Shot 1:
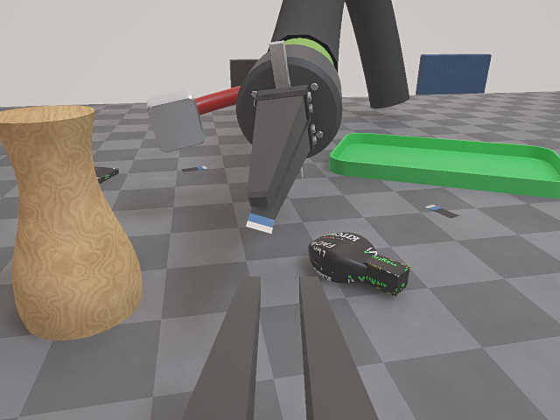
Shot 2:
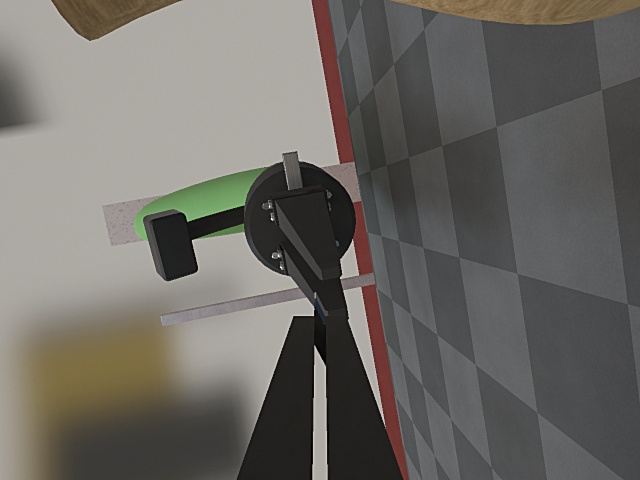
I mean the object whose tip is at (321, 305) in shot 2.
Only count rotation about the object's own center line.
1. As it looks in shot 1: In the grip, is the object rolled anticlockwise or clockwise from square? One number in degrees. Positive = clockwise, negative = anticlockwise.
24
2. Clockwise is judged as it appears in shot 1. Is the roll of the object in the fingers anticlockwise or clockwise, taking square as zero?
clockwise
